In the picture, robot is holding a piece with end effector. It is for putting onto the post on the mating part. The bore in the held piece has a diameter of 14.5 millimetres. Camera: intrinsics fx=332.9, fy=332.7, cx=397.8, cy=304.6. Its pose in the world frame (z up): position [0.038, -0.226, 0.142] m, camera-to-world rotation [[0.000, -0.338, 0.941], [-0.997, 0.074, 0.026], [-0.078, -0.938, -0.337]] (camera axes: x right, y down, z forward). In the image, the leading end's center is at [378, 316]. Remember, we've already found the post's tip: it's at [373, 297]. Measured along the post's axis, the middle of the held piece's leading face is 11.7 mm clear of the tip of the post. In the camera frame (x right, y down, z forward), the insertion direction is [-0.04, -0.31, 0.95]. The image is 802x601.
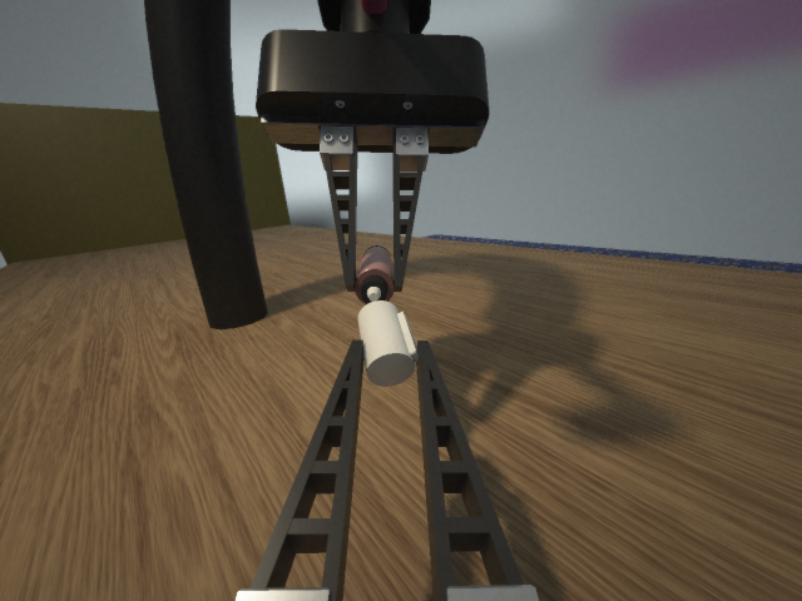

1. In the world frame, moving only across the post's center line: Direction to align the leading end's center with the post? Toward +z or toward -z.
+z

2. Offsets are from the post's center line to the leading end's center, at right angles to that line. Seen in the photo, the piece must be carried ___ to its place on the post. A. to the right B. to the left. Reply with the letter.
B

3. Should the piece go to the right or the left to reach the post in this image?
The left

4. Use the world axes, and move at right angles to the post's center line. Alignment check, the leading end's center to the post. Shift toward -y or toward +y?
+y

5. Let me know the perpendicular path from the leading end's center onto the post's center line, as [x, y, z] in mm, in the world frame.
[0.1, 1.7, 5.1]

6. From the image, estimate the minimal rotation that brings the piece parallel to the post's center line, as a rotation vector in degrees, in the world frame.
[-1, 21, -8]
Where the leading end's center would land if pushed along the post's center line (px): [378, 307]
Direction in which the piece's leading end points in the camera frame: [-0.20, -0.61, 0.77]
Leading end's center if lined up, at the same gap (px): [372, 305]

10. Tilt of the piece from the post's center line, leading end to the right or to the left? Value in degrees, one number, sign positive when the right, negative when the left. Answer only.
-11

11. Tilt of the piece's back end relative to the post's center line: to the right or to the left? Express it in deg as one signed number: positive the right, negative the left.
11

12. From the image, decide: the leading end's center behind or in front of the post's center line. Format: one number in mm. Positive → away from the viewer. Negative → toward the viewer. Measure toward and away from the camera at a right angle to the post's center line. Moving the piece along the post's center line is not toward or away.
4.7

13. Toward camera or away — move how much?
4.7 mm toward the camera.

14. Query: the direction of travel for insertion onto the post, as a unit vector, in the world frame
[1.00, 0.05, -0.03]

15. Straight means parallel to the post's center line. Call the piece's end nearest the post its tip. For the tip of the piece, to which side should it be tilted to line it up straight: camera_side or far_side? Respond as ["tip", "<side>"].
["tip", "far_side"]

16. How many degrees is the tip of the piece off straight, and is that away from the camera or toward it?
20°, toward the camera
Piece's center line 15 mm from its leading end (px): [384, 341]
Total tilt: 22°
